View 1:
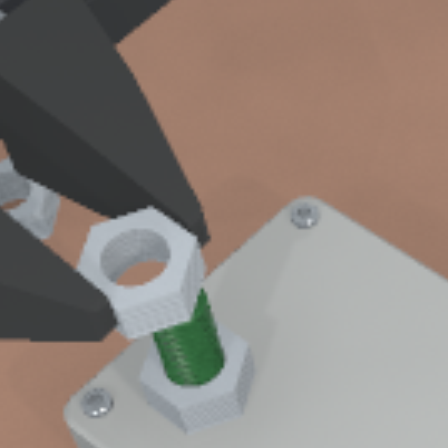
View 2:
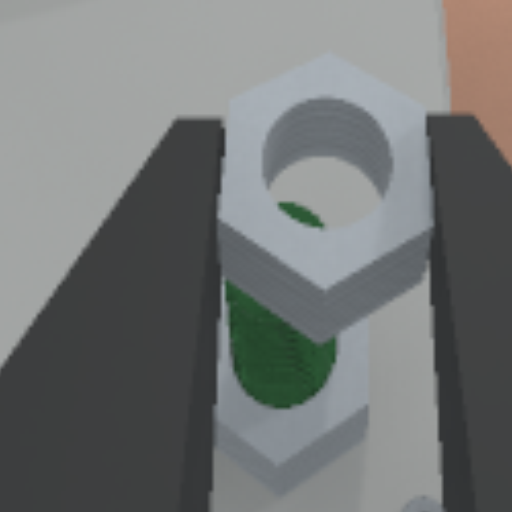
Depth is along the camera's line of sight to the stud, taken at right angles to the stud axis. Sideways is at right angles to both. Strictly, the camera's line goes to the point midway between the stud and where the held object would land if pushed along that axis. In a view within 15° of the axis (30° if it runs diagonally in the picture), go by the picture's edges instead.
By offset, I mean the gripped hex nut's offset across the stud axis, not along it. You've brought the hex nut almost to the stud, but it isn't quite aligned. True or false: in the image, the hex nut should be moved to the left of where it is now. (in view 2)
True
